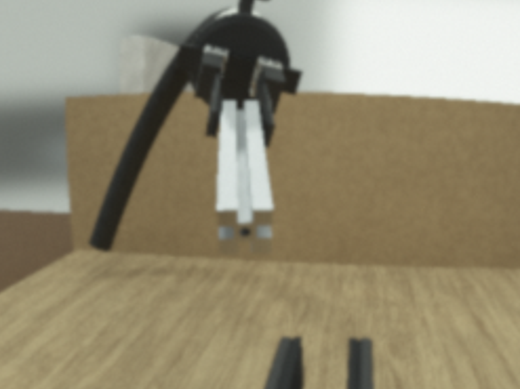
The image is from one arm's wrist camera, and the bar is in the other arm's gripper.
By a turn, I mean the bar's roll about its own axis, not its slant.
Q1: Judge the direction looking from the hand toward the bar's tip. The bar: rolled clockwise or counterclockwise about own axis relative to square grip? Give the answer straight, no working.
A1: clockwise

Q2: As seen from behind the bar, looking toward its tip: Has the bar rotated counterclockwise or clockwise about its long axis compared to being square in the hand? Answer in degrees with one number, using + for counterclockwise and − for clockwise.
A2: -13

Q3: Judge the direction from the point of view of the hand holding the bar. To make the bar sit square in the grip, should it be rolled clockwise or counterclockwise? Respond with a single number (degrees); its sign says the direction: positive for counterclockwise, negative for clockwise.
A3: +13

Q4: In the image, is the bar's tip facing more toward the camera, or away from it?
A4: toward

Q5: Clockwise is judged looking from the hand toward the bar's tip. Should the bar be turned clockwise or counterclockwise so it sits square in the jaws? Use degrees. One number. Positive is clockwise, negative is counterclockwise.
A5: -13
